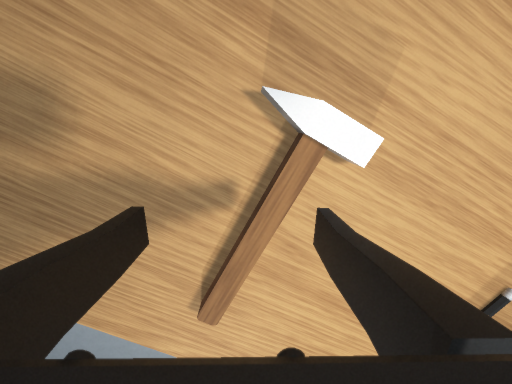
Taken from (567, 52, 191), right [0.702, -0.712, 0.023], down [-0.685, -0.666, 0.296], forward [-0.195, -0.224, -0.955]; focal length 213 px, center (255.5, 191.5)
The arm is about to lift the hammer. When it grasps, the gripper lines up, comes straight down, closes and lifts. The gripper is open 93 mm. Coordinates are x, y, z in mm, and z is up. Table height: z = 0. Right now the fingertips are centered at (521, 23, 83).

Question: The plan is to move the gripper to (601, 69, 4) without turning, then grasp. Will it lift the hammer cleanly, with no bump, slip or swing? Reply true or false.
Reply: false
